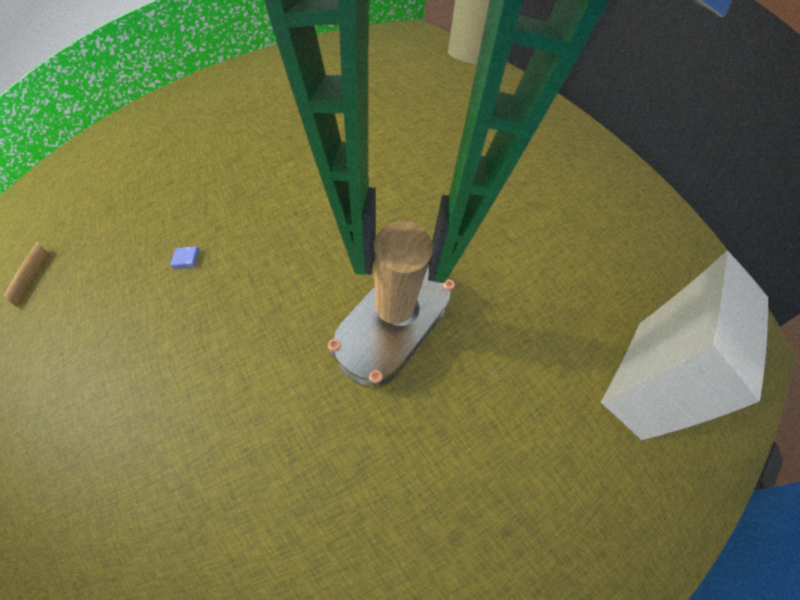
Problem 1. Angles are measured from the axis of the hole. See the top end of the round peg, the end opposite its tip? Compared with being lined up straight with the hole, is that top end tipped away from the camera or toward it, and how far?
Toward the camera, 9 degrees.

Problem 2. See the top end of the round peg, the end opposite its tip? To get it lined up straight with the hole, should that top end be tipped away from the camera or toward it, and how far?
Away from the camera, 9 degrees.

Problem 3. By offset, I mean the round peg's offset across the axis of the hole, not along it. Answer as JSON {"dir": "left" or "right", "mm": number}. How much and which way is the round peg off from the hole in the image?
{"dir": "left", "mm": 2.9}

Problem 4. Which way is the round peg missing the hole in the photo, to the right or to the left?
It's missing it to the left.

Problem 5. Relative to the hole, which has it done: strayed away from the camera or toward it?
toward

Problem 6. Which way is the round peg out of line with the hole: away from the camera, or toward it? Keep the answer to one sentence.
It is out of line toward the camera.

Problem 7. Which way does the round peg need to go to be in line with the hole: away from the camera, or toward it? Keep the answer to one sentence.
It needs to go away from the camera.
